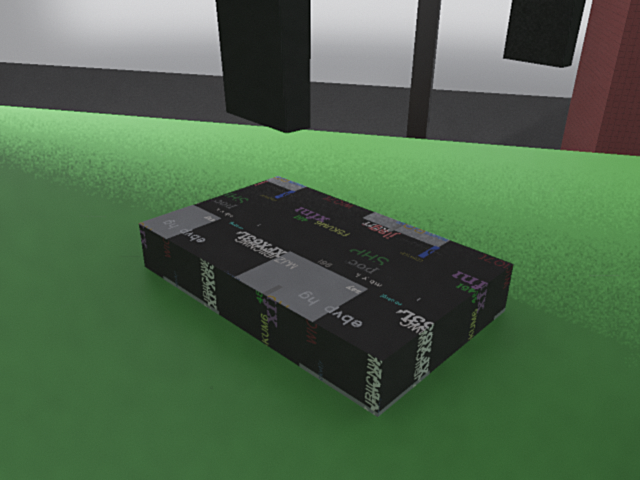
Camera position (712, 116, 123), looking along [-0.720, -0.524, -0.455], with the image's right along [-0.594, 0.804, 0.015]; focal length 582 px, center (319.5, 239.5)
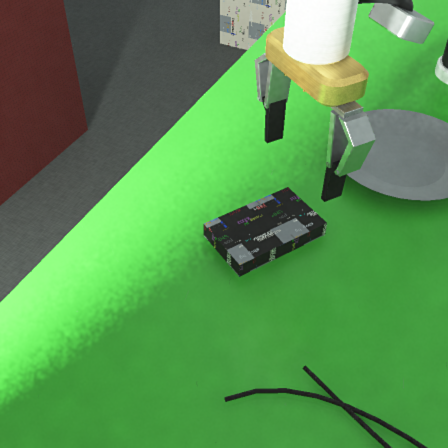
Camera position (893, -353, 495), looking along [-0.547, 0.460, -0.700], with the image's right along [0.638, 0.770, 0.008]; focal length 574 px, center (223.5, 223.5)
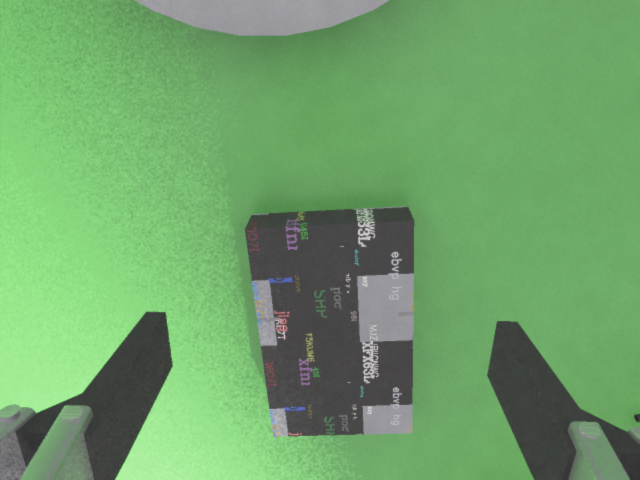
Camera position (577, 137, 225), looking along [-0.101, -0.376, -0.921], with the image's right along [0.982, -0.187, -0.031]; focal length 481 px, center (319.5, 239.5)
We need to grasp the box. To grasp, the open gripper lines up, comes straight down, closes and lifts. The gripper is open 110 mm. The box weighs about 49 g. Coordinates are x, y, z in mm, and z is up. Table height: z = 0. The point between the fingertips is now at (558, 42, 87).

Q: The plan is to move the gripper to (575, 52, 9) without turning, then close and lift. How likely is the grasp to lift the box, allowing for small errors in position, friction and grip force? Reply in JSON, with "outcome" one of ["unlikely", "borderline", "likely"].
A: {"outcome": "borderline"}

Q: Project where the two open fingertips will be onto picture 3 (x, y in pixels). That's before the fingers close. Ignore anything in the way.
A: (248, 223) and (478, 228)
